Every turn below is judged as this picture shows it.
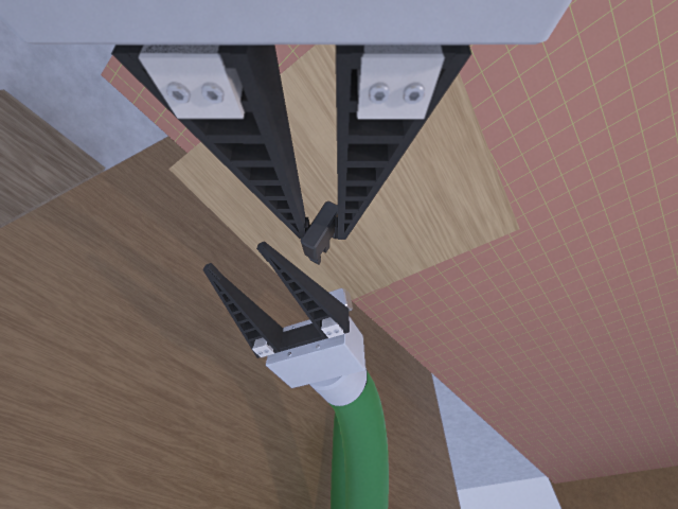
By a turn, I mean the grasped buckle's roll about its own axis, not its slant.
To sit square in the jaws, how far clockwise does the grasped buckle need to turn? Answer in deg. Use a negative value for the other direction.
-29
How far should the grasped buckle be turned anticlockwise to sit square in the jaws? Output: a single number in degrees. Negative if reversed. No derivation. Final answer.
+29
